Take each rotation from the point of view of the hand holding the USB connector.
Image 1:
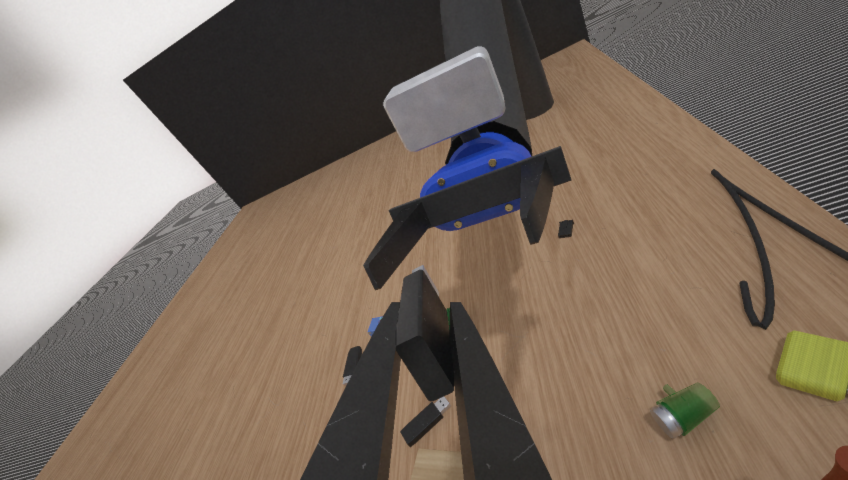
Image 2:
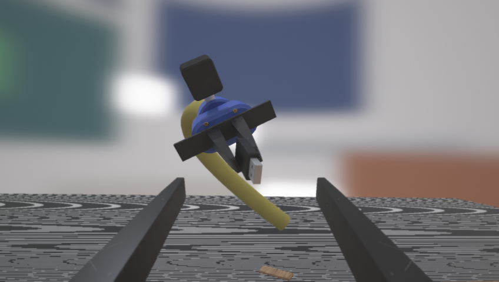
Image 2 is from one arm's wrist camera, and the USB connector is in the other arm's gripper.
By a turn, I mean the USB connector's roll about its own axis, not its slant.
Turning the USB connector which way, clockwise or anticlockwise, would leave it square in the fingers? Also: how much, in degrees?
clockwise, 28 degrees
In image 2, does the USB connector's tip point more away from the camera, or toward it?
toward
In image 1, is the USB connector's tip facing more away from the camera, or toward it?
away
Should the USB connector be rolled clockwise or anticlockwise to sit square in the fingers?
clockwise
